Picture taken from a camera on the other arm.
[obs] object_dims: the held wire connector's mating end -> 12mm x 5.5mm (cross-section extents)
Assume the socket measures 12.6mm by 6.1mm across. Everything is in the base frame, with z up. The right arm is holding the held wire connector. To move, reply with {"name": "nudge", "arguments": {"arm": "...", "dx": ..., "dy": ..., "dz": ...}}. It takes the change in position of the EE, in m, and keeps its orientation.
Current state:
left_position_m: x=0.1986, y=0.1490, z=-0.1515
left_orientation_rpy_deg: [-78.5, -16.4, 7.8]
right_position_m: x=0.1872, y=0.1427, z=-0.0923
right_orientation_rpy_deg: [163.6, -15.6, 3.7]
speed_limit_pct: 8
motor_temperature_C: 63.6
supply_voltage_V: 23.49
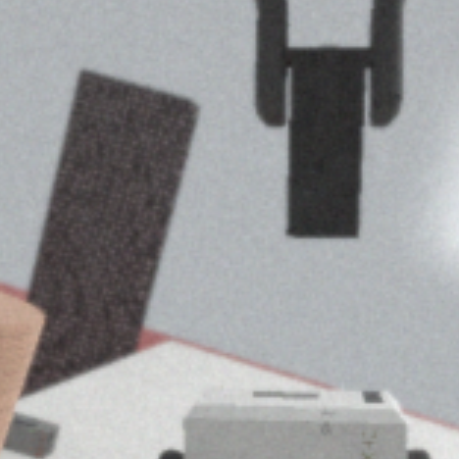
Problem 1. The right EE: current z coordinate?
-0.0923
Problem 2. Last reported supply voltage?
23.49 V
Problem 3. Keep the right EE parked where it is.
{"name": "nudge", "arguments": {"arm": "right", "dx": 0.0000, "dy": 0.0000, "dz": 0.0000}}
